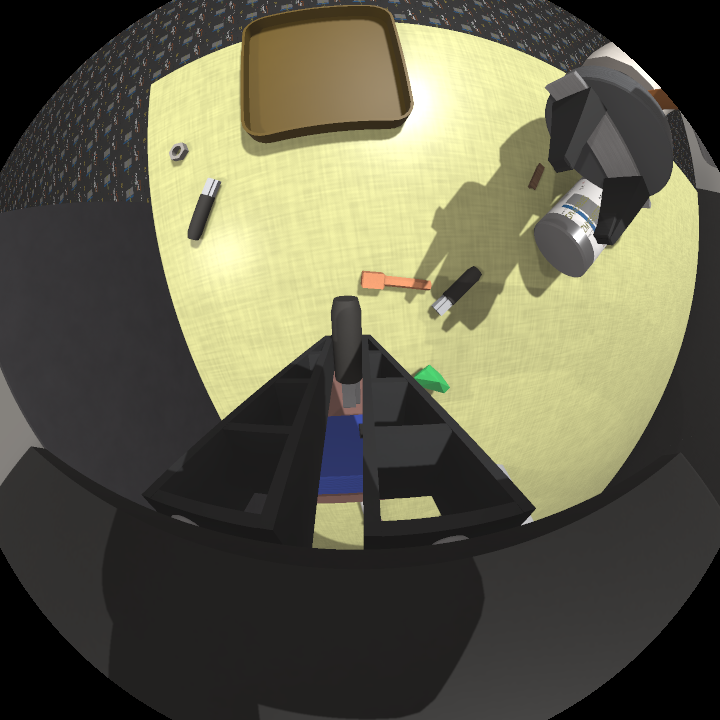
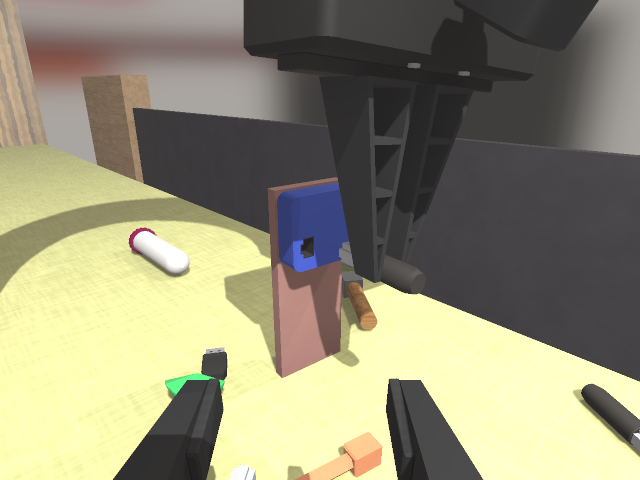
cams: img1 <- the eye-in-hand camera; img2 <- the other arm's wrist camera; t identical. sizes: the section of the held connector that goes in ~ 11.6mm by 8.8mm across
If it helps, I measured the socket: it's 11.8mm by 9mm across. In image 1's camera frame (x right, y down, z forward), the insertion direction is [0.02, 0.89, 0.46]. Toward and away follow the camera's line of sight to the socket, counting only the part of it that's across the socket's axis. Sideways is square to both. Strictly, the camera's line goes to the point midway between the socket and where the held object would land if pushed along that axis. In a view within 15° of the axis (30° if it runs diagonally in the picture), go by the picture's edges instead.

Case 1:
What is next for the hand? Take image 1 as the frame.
Roll the held connector 4.5° counterclockwise, as seen from its back end. Shift the held connector 9 mm right and 4 mm away from the camera. Then push it straight in.
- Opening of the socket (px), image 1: (366, 430)
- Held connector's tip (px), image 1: (350, 401)
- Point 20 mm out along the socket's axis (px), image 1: (365, 404)
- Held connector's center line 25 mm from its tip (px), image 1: (348, 359)
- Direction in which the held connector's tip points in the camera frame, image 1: [0.02, 0.89, 0.46]
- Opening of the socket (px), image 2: (308, 247)
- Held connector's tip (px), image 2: (345, 250)
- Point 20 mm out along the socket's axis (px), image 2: (328, 257)
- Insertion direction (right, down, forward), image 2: [-0.60, -0.28, 0.75]
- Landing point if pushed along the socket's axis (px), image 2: (319, 239)
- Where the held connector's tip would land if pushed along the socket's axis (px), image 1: (351, 435)
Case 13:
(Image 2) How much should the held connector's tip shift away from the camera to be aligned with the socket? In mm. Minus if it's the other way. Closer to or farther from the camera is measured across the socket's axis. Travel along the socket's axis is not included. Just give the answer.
-5
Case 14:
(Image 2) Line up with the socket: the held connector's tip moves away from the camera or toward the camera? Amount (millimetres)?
5 mm toward
